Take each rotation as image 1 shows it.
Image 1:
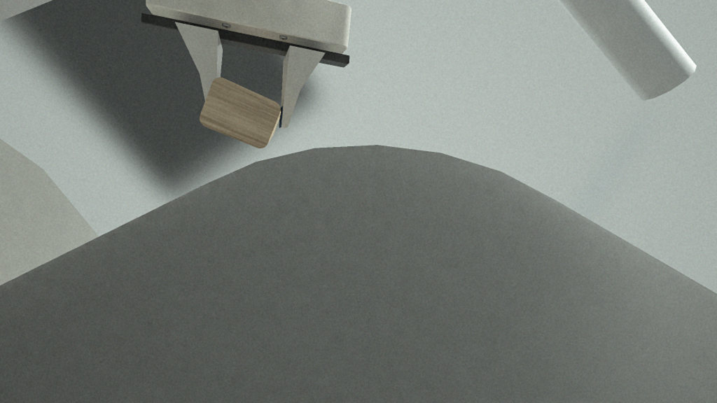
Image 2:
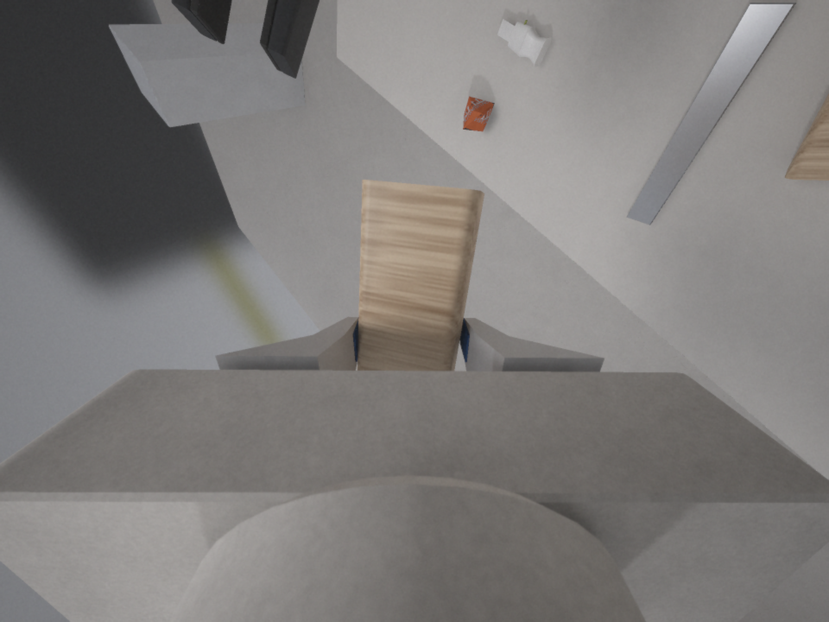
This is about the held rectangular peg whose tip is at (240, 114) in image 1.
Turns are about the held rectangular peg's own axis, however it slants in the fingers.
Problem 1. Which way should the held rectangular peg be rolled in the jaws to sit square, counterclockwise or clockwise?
Counterclockwise

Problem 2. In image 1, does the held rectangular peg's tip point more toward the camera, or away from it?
Toward

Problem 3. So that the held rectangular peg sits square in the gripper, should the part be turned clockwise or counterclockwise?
Counterclockwise
